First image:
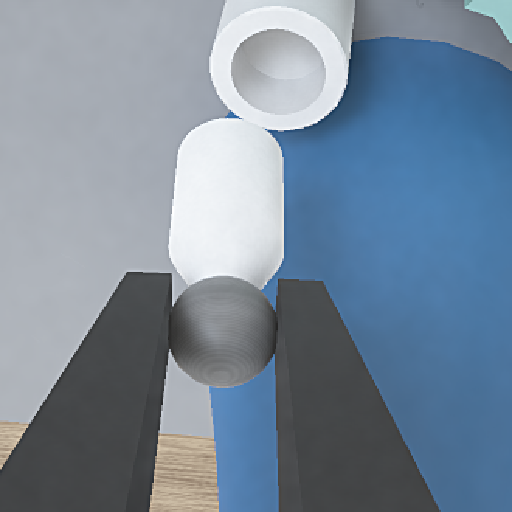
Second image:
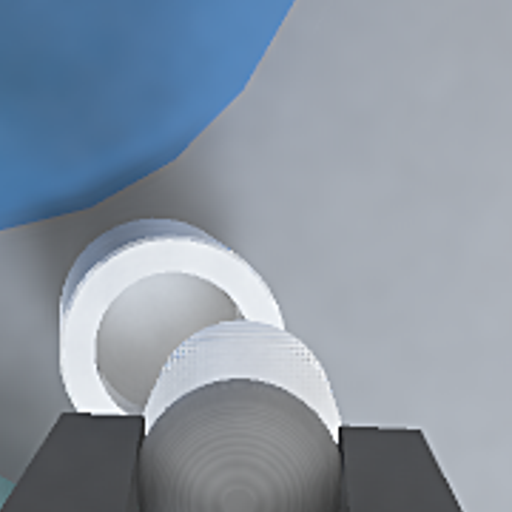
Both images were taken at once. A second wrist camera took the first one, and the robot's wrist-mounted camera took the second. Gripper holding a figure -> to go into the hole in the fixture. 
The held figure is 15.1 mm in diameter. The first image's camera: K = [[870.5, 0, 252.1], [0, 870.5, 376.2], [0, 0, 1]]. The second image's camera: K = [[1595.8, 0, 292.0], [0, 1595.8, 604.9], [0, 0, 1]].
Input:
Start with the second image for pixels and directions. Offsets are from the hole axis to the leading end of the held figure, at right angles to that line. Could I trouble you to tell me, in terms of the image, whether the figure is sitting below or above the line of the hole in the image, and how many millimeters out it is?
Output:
Below, 1.6 mm
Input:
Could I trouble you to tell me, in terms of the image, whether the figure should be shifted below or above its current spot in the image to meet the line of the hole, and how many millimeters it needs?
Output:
Above, 1.6 mm
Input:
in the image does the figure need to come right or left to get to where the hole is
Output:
left
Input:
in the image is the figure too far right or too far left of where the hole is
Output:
too far right
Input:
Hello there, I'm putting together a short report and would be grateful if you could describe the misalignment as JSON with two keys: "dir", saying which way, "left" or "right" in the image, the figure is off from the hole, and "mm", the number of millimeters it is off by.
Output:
{"dir": "right", "mm": 4.2}
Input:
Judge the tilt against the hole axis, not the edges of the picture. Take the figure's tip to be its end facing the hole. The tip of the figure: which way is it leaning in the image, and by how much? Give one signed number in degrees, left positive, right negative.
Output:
-6°
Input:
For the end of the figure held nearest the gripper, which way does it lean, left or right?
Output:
left
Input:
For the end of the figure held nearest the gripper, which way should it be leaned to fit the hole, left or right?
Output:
right
